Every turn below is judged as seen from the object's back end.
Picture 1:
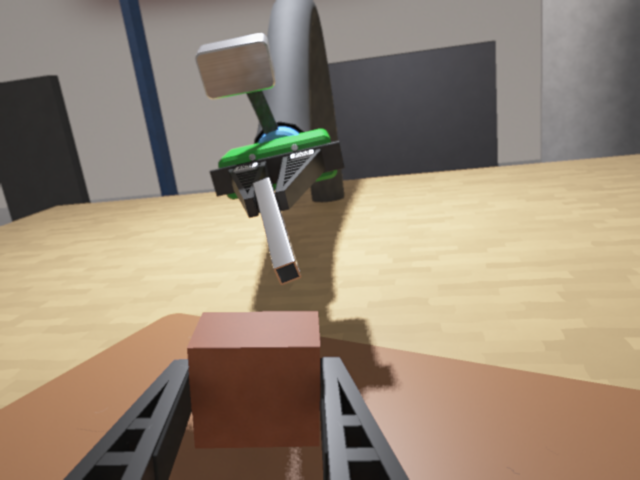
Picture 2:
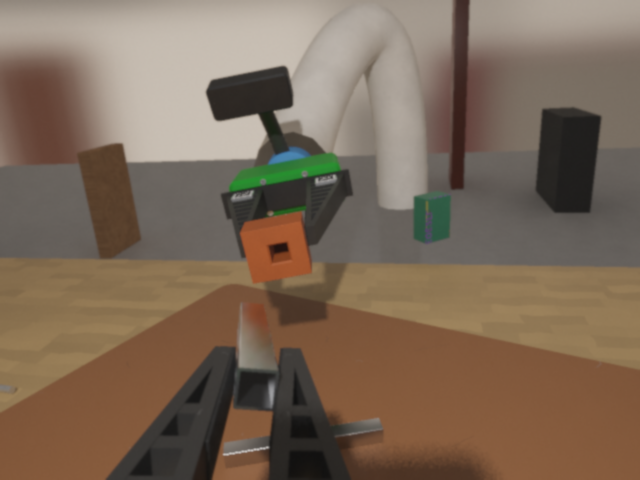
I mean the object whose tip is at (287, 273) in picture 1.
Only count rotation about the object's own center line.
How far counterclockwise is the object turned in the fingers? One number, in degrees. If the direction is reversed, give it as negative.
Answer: -5.4
